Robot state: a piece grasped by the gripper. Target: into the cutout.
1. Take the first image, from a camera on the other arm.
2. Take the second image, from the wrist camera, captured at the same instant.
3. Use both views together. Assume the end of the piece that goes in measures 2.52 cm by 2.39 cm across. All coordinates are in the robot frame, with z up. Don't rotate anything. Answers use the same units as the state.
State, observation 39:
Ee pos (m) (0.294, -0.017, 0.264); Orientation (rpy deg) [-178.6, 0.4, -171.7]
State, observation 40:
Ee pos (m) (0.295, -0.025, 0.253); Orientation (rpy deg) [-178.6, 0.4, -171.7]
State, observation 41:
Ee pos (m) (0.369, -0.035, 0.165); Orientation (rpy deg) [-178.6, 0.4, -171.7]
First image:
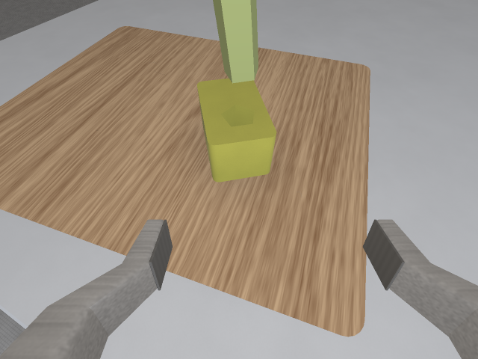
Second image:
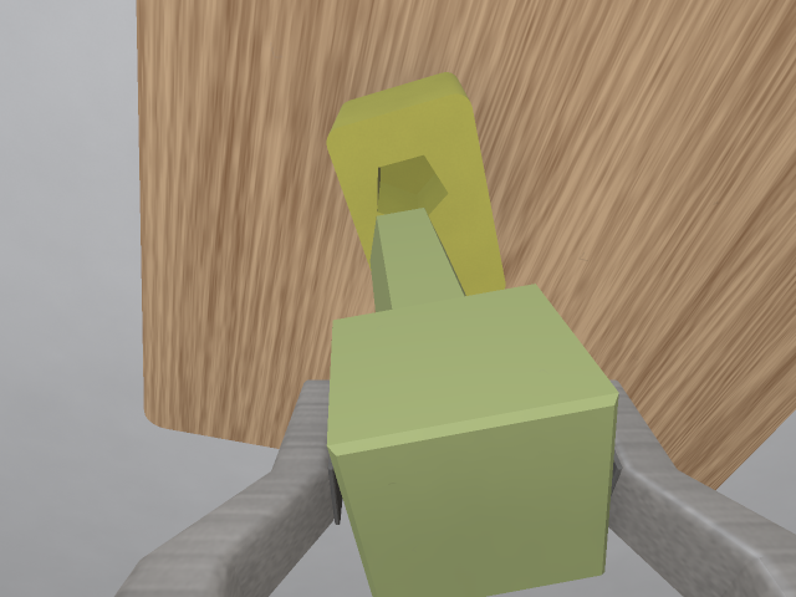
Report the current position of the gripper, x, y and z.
(0.369, -0.035, 0.165)

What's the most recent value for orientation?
[-178.6, 0.4, -171.7]

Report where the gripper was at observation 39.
(0.294, -0.017, 0.264)
